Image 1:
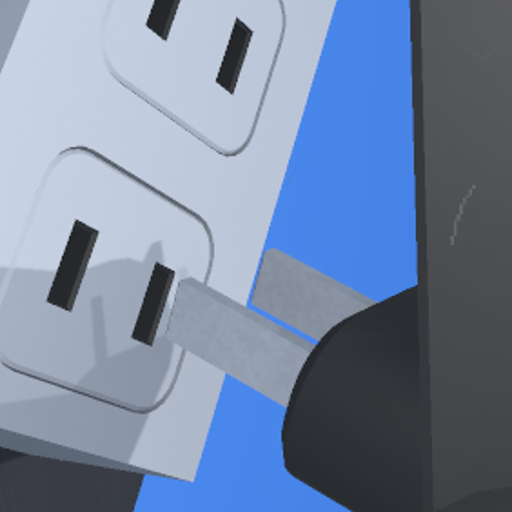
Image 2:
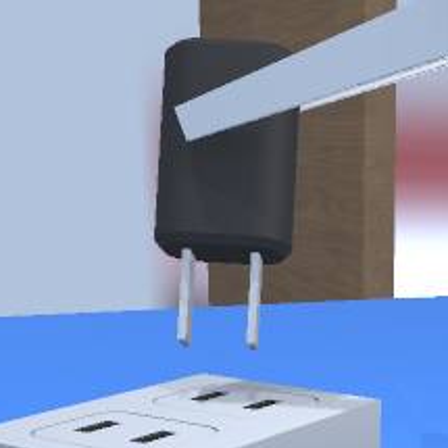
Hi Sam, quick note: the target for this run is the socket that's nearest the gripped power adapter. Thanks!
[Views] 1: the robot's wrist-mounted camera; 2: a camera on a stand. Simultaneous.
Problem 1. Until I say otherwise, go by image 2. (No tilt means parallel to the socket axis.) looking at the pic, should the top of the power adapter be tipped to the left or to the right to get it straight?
left
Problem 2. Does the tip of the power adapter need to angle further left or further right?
Further right
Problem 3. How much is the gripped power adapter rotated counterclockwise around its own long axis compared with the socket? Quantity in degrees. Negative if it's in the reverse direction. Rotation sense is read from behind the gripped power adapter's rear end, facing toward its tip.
32.7
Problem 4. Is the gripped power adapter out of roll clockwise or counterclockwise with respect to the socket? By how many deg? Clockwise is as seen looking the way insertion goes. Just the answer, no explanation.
counterclockwise, 32.7°
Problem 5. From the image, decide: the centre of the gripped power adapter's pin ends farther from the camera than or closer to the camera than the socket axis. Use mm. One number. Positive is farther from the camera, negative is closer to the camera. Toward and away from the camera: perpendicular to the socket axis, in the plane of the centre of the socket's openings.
0.6
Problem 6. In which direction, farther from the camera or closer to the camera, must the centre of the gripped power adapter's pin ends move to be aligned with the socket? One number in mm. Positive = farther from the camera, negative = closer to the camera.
-0.6
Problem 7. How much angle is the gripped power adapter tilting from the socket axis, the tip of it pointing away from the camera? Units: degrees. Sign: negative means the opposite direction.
-19.8
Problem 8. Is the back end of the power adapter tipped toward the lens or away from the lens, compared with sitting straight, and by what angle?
Away from the lens, 19.8°
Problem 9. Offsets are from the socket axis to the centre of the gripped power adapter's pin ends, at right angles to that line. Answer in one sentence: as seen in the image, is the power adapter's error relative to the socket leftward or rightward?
Its error is leftward.
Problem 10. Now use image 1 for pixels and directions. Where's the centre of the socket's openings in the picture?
[115, 285]
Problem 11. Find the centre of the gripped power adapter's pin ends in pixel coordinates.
[219, 289]
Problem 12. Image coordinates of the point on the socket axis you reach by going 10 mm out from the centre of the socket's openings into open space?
[197, 294]
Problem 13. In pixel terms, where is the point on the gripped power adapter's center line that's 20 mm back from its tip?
[381, 378]
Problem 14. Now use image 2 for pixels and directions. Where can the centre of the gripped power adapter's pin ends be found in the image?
[218, 345]
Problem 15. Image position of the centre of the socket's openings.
[235, 400]
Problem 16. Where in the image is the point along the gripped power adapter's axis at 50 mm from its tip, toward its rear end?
[232, 83]
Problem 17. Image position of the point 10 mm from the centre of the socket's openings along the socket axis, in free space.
[234, 347]
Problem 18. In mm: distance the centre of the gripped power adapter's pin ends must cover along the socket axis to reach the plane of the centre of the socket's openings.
10.3 mm
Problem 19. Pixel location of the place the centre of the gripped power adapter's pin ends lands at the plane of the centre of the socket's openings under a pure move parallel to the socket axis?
[219, 399]
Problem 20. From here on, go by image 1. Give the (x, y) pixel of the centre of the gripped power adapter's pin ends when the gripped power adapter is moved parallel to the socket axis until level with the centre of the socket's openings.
[136, 280]
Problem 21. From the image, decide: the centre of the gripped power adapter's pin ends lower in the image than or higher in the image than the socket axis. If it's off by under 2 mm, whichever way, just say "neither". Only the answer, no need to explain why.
neither
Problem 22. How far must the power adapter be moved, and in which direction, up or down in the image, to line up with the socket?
0.8 mm down
